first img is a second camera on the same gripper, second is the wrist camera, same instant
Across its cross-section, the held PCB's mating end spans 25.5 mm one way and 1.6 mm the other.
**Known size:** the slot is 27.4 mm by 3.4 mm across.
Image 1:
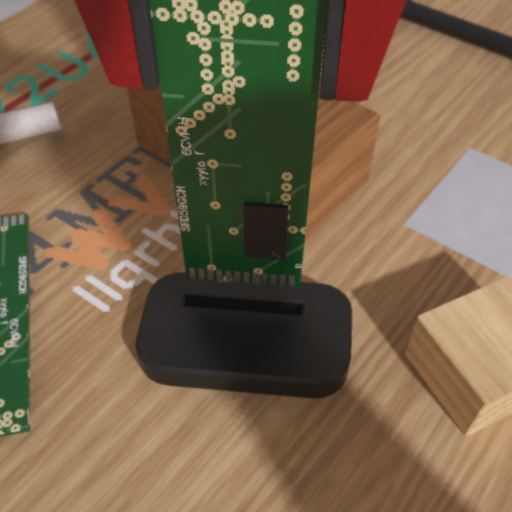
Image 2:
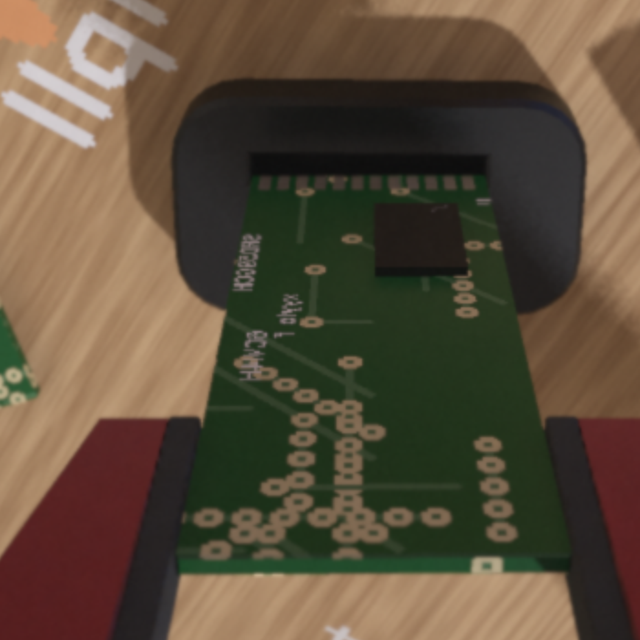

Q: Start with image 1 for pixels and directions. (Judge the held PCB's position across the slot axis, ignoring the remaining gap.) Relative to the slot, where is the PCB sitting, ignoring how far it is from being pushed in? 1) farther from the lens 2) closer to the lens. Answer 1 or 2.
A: 1
